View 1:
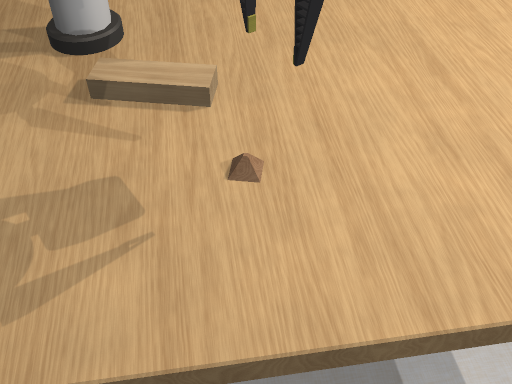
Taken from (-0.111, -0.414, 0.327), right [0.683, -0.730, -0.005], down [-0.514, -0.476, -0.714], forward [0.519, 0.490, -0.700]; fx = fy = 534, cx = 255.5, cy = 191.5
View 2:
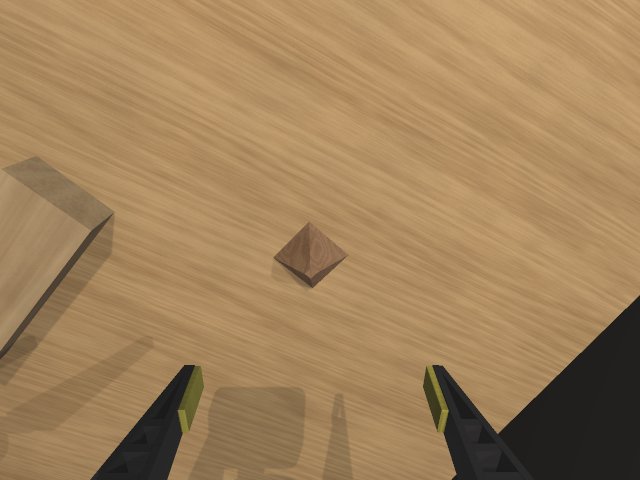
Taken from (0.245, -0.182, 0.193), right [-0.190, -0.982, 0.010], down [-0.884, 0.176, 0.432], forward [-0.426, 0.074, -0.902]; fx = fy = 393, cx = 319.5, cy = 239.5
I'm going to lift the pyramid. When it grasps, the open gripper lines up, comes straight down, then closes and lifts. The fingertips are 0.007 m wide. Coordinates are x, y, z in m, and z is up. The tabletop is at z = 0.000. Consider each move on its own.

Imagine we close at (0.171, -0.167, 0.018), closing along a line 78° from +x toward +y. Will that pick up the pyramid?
No.

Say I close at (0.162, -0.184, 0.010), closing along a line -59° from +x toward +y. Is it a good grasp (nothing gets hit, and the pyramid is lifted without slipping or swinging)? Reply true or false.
false
